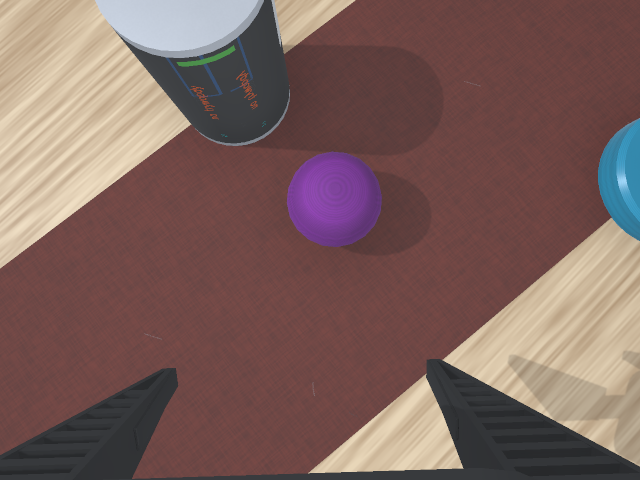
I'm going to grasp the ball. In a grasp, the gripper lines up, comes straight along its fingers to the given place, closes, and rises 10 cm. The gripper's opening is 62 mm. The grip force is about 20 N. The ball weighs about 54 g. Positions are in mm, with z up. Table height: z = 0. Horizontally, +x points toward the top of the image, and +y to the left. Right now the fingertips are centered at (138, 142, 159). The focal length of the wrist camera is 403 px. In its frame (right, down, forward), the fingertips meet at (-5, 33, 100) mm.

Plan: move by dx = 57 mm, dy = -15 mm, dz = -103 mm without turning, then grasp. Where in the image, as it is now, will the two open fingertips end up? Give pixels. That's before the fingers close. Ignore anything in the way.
(283, 220) and (402, 215)

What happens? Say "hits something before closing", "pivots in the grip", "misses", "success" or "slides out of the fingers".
misses
